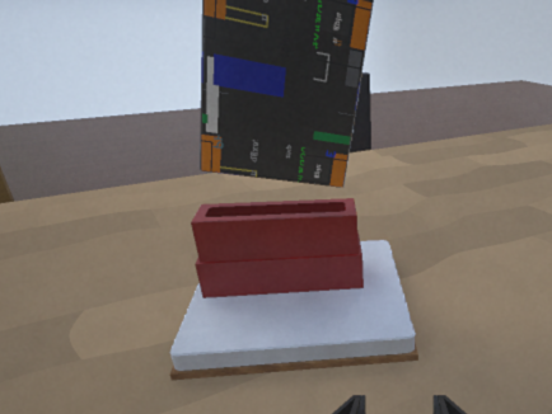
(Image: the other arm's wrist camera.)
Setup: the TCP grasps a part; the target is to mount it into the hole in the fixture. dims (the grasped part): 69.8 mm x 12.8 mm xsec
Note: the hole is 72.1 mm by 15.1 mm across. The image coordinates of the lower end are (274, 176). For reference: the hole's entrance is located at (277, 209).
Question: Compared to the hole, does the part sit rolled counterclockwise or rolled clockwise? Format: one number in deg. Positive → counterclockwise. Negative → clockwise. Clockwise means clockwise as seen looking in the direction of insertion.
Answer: 8
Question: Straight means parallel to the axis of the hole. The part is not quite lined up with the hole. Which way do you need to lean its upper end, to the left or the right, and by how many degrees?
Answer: To the left, 12°
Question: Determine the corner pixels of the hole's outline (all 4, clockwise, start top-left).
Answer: (209, 207), (344, 201), (346, 211), (203, 217)
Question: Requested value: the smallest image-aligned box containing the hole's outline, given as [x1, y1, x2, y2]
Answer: [203, 201, 346, 217]
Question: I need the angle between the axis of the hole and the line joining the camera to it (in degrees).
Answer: 70 deg
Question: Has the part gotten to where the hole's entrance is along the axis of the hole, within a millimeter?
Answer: no
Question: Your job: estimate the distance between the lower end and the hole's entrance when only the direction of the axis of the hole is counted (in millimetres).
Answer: 18.6 mm
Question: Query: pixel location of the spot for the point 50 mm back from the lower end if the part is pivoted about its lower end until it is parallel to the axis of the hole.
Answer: (260, 67)
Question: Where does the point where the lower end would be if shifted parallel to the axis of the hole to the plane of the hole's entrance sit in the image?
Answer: (278, 211)
